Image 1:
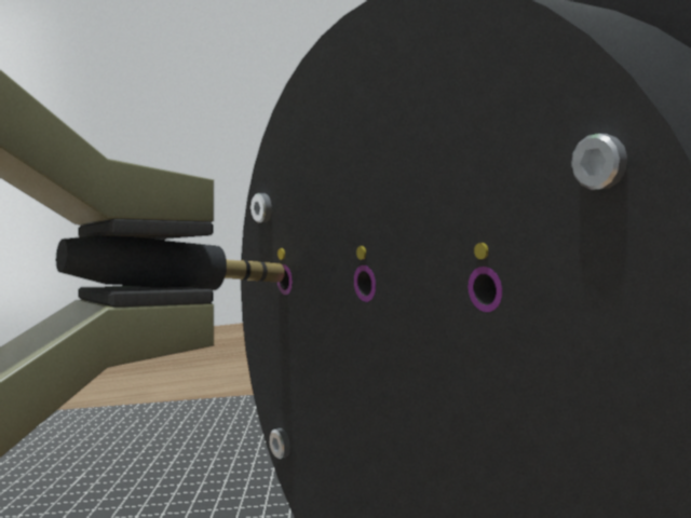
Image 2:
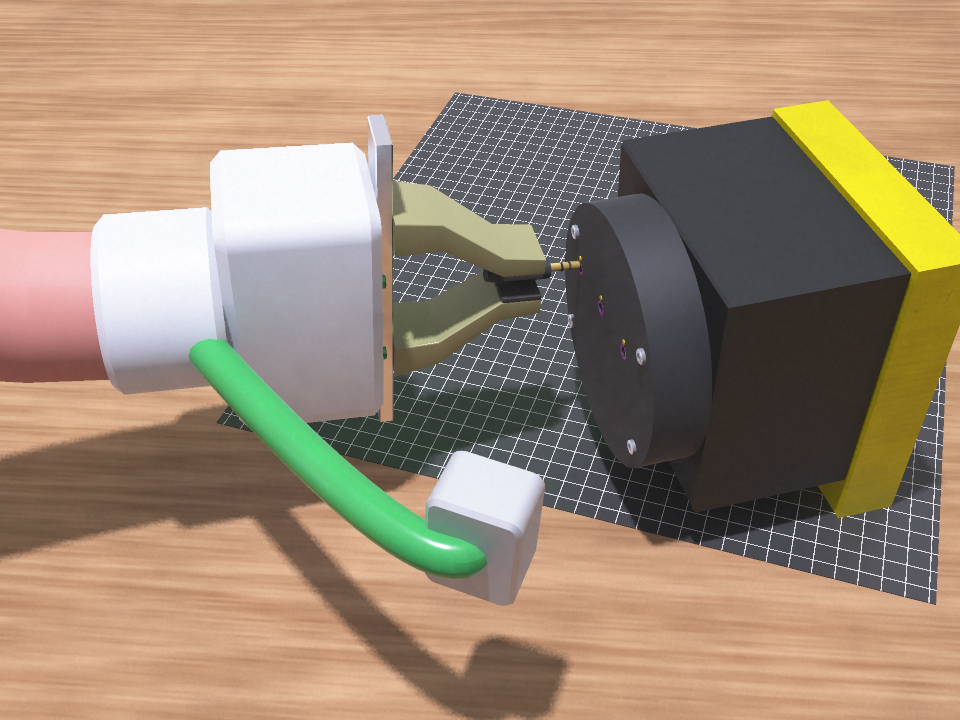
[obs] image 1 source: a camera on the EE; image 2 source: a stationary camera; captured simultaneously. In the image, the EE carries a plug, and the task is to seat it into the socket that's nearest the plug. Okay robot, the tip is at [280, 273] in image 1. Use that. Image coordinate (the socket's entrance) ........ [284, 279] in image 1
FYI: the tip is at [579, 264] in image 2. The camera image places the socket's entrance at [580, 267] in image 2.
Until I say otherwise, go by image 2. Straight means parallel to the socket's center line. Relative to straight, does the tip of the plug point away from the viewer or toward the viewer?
away

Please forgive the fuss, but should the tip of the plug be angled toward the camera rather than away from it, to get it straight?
Yes

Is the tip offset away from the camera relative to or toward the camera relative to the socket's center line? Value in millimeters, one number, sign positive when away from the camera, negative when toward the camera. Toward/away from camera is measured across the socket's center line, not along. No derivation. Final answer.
0

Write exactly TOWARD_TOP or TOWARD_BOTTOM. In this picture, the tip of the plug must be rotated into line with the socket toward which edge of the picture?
TOWARD_TOP
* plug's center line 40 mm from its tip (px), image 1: [62, 255]
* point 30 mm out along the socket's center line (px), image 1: [124, 298]
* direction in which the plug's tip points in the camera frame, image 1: [0.76, 0.08, 0.65]
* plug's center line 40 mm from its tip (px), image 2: [485, 275]
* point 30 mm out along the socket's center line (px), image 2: [507, 280]
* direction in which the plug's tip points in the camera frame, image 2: [0.93, -0.13, 0.34]
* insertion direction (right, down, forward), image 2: [0.97, -0.19, 0.15]
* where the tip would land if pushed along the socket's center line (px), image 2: [580, 264]
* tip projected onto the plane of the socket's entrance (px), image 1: [282, 273]

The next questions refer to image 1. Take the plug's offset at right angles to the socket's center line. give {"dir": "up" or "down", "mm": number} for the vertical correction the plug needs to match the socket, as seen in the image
{"dir": "down", "mm": 1}

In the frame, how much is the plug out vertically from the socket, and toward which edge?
1 mm, toward the top edge
